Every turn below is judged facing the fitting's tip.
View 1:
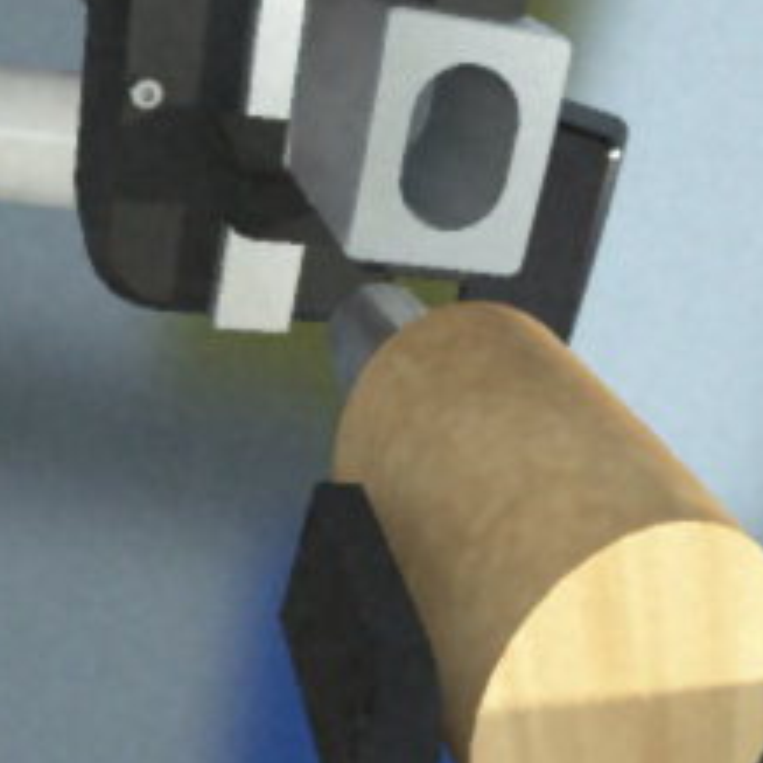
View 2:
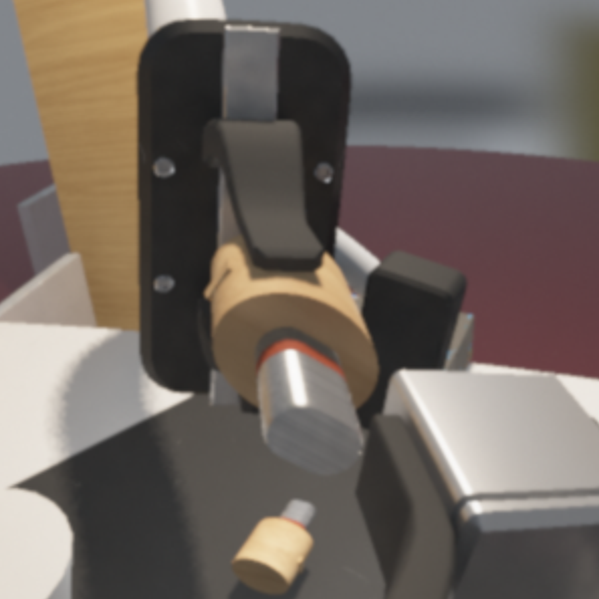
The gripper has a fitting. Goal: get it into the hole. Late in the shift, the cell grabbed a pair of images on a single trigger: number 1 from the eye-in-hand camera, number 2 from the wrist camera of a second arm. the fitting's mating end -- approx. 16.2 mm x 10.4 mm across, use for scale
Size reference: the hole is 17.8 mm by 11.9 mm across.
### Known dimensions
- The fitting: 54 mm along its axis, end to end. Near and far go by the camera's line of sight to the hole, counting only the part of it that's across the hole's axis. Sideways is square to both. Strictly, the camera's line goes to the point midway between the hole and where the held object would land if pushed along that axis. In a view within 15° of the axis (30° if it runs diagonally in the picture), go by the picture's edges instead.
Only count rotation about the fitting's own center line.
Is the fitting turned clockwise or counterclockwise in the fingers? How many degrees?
Clockwise, 28.8°
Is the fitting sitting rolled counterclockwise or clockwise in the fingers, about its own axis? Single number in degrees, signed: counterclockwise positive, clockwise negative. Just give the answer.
-28.8
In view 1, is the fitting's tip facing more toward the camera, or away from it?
Away
